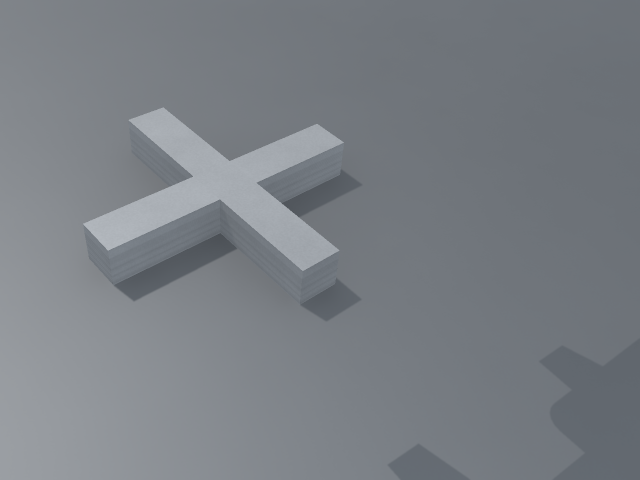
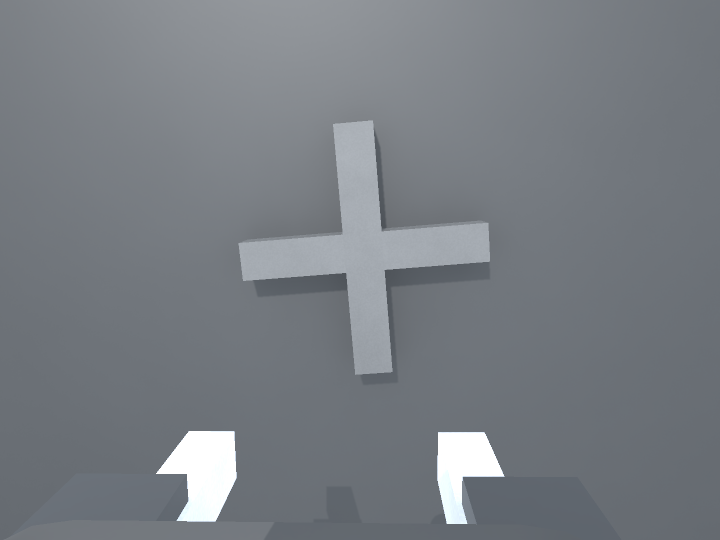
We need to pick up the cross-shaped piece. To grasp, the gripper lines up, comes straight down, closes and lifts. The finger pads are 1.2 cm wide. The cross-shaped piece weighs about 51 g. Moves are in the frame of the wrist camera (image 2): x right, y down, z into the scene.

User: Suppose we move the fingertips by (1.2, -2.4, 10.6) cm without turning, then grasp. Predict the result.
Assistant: It's held firmly, and lifts cleanly.

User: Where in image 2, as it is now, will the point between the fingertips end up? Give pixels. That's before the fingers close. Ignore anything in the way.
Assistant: (372, 318)

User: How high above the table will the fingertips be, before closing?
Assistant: 1.4 cm
